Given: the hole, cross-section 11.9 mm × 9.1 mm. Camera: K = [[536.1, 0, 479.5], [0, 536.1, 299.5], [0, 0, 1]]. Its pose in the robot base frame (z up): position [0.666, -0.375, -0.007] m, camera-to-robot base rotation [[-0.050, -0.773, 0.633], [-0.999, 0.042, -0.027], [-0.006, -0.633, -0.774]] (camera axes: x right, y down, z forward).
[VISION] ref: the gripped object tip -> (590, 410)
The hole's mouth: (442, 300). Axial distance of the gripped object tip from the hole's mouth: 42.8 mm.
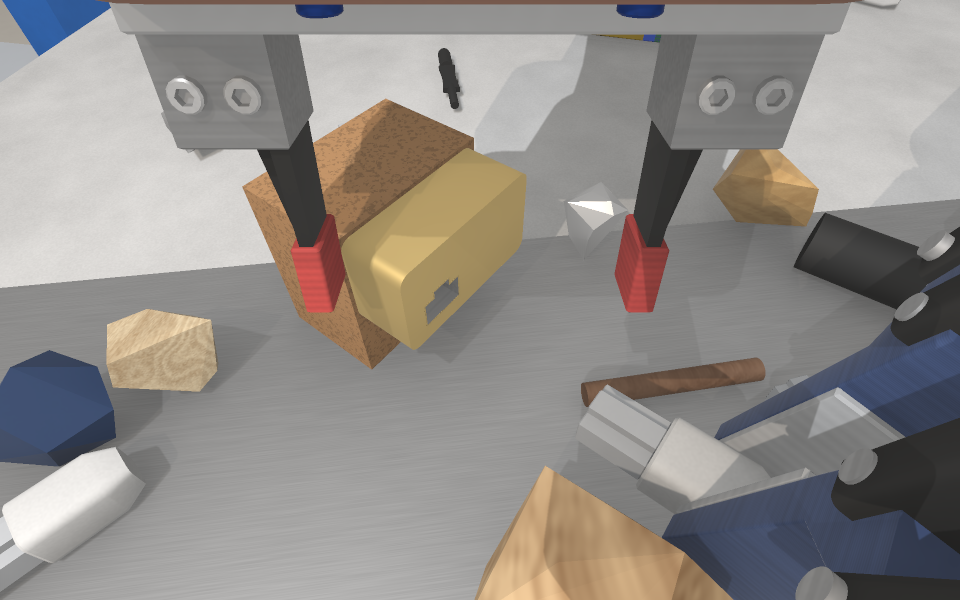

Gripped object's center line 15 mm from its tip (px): (655, 451)
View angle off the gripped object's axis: 83°
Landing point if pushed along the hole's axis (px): (436, 314)
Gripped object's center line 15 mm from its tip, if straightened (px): (655, 451)
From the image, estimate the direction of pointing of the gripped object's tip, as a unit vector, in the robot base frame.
[0.65, 0.76, 0.00]
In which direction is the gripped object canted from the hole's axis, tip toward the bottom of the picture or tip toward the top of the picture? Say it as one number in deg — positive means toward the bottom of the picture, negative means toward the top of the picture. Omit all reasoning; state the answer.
0
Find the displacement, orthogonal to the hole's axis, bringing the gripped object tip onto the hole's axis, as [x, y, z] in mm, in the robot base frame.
[1.9, -1.6, 2.9]
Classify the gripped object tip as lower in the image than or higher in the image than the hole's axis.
Lower
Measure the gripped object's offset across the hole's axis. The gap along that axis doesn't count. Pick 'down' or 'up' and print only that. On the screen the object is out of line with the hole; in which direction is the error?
down
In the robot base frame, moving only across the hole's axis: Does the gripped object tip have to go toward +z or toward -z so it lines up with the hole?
+z
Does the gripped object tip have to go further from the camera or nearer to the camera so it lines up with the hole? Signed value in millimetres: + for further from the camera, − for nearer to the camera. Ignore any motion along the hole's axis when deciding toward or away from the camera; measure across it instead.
-1.3
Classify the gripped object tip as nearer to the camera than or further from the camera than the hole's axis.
Further
